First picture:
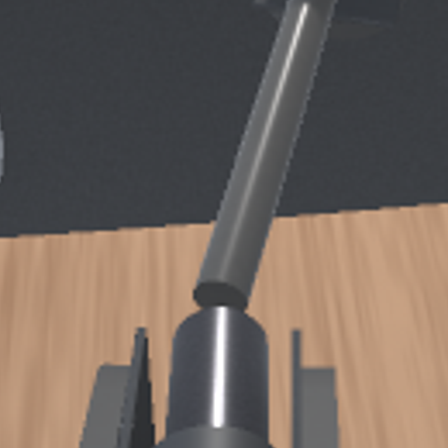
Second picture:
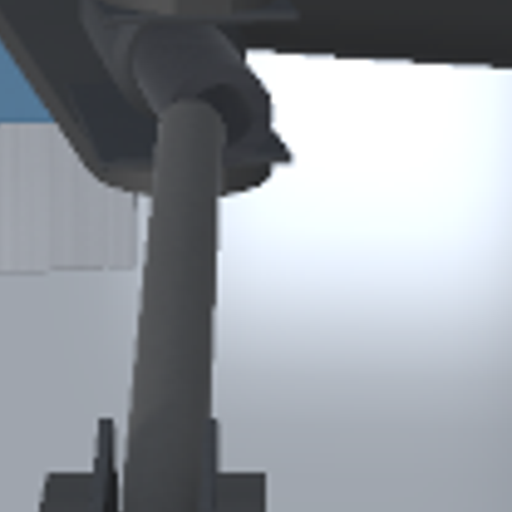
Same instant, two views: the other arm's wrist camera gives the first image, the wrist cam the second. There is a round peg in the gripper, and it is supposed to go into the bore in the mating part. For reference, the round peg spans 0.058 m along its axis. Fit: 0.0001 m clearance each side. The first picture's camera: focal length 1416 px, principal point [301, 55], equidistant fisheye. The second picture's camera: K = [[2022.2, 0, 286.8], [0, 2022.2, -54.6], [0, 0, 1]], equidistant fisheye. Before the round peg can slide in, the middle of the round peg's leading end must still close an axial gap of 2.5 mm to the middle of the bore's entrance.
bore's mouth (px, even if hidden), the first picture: [220, 345]
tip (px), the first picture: [220, 299]
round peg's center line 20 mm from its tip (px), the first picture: [270, 135]
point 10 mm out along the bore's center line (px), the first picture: [223, 273]
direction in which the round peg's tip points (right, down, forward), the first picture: [-0.19, 0.62, -0.76]
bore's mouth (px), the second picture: [220, 116]
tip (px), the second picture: [190, 128]
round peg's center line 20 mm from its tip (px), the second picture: [179, 286]
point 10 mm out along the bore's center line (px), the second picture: [251, 159]
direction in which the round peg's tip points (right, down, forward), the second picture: [-0.01, -0.41, 0.91]
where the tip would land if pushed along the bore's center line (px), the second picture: [184, 117]
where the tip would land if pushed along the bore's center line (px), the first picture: [219, 318]
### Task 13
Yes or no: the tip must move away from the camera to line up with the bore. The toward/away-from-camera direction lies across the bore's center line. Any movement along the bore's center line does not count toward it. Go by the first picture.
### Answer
yes
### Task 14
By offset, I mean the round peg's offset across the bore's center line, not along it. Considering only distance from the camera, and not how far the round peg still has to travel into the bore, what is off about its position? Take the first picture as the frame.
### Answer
It is too close to the camera
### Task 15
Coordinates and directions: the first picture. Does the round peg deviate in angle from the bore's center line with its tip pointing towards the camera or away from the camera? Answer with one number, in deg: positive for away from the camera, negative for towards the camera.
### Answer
14
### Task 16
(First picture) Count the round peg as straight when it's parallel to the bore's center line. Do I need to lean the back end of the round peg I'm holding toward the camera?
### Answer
No.
